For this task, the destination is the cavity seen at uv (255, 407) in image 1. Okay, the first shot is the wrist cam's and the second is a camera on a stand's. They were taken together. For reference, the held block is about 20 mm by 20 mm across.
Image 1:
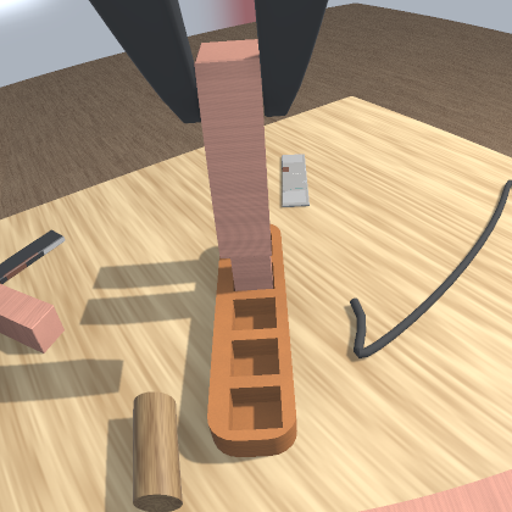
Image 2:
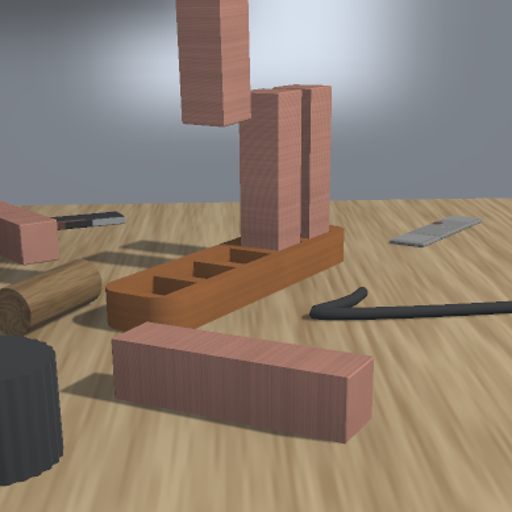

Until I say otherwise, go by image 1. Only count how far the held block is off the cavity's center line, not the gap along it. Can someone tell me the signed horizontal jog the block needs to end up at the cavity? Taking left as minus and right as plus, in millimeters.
-5.7 mm
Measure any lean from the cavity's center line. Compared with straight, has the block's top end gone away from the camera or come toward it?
Toward
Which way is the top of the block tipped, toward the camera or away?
toward
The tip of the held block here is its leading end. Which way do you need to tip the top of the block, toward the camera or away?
away
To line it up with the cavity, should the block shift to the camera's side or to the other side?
the camera's side
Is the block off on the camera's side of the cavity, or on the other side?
the other side
